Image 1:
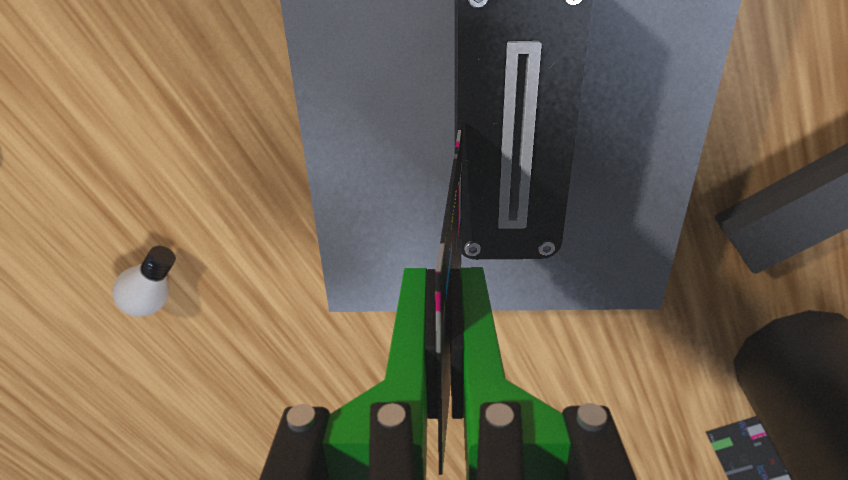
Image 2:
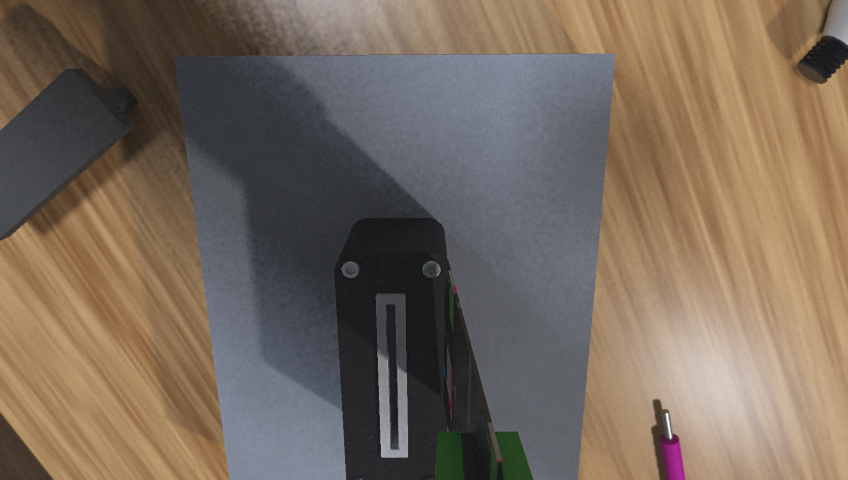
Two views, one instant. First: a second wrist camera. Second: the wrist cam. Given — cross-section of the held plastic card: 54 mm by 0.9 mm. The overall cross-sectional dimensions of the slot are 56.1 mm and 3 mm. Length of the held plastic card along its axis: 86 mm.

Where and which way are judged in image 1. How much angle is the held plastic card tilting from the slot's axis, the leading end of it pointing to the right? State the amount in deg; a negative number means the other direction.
4

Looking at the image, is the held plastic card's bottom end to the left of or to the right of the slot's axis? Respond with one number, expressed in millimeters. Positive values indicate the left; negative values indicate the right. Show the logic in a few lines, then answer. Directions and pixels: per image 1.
Leading end at (460, 200), slot at (517, 144)
Gap along the axis ≈ 2.4 mm
Pushed straight in, it lands at (460, 196)
Its miss has a component of 64.7 px to the left
Scale that way ≈ 3.13 px/mm
Offset = 64.7 / 3.13 = 20.7 mm
=> 20.7

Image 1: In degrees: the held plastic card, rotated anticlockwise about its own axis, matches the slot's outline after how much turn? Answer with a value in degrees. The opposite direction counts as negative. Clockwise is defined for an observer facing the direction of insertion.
0

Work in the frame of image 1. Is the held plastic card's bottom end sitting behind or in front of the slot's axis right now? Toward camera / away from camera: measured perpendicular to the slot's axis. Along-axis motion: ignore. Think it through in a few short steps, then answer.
Image 1: leading end at (460, 200), slot at (517, 144)
Image 2: leading end at (445, 334), slot at (392, 380)
Let g be the gap along the axis, d the offset away from image 1's camera, and s the offset to the right in image 1
s ≈ -20.7 mm
In image 1 it looks 12.4 mm out along the axis: 0.44 g + 0.89 d + 0.11 s = 12.4
In image 2 it looks -16.3 mm out along the axis: 0.52 g - 0.82 d + 0.24 s = -16.3
Solving: g = 2.4 mm, d = 15.3 mm
=> Behind

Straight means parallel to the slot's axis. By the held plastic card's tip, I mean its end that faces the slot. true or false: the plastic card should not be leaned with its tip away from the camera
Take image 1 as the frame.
true

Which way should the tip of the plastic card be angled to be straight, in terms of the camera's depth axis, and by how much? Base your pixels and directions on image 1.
Toward the camera, 5°

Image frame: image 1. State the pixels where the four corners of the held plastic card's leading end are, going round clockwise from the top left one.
(459, 125), (462, 125), (461, 266), (458, 266)

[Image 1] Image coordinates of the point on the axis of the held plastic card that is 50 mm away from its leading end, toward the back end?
(450, 285)

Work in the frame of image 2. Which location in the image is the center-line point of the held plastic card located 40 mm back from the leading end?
(461, 414)

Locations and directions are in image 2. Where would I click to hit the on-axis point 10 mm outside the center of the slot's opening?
(390, 396)

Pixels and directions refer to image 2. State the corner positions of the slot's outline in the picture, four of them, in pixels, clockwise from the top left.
(386, 304), (395, 304), (398, 449), (390, 449)

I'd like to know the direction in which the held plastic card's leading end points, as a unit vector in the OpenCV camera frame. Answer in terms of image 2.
[-0.07, -0.38, 0.92]

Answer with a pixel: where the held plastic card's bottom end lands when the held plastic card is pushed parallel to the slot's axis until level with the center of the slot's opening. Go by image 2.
(445, 330)

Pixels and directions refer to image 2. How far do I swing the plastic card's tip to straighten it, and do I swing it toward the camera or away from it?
5°, away from the camera

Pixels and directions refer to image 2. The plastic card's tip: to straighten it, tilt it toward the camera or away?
Away, by 5°.
